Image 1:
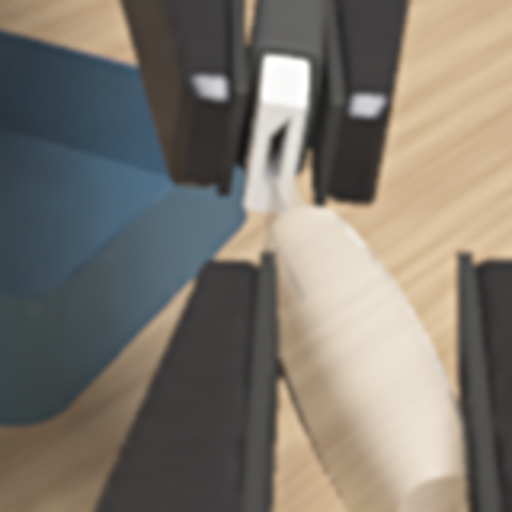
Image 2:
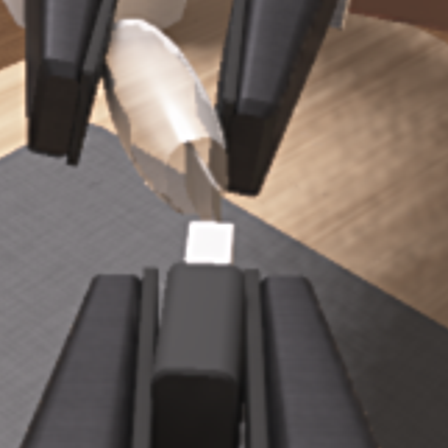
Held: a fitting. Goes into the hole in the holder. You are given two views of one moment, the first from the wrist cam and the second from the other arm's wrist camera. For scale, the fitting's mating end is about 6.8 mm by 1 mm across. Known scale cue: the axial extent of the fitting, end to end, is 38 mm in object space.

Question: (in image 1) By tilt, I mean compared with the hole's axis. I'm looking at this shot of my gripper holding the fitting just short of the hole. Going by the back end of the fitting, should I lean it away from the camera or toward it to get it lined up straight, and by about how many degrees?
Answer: Toward the camera, 3.6°

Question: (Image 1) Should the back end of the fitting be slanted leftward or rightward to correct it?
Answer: It should be slanted leftward.

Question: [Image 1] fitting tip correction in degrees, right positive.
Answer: 20.1

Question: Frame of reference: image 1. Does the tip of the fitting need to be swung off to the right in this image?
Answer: Yes.

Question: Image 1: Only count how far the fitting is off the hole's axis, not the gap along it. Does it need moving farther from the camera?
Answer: Yes.

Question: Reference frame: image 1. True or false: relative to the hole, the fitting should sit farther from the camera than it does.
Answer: True
